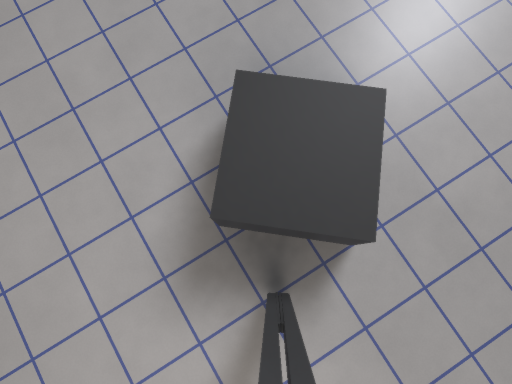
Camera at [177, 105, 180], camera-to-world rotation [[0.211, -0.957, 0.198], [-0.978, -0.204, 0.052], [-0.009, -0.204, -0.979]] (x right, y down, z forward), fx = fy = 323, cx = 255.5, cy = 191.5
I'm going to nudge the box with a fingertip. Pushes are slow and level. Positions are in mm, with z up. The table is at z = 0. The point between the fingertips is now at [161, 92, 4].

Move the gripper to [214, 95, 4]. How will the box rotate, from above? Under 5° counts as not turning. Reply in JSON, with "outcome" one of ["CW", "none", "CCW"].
{"outcome": "none"}

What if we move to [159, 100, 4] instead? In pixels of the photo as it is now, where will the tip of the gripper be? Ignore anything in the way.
[261, 297]

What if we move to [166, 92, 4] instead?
[280, 285]
